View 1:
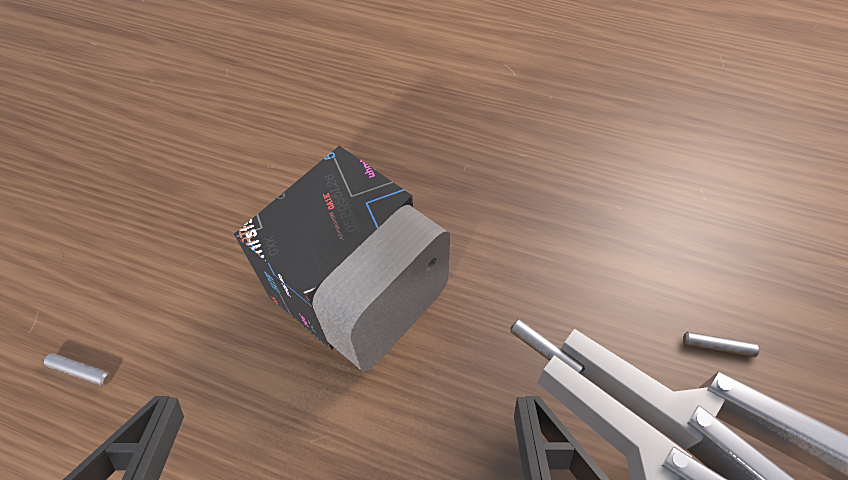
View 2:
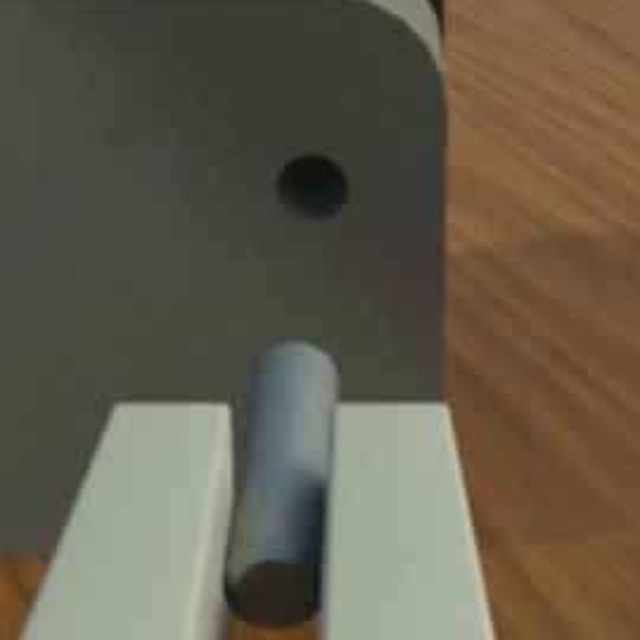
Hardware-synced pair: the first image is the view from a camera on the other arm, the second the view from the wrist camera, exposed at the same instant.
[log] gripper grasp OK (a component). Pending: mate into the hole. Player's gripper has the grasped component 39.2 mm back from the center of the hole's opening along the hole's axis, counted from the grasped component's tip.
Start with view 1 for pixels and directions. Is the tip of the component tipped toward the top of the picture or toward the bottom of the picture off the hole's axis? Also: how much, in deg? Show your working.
Tip at (513, 324)
20 mm back along its center line: (559, 358)
If it were straight, that would be at (560, 358)
The difference has a component of 0.1 px toward the bottom of the picture
At about 2.84 px/mm, that's 0.1 / 2.84 = 0.0 mm
Its back end leans asin(0.0 / 20) = 0° that way
So: 0 deg
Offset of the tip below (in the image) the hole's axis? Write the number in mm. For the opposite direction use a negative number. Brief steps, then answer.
Tip at (513, 324), hole at (431, 264)
Gap along the axis ≈ 39.2 mm
Pushed straight in, it lands at (431, 264)
Its miss has a component of 0.1 px toward the bottom of the picture
Scale that way ≈ 2.58 px/mm
Offset = 0.1 / 2.58 = 0.0 mm
So: 0.0
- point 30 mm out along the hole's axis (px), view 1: (493, 309)
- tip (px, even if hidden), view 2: (295, 377)
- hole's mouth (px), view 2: (312, 189)
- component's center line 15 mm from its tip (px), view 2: (285, 478)
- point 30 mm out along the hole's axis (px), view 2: (299, 324)
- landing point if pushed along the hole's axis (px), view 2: (312, 190)
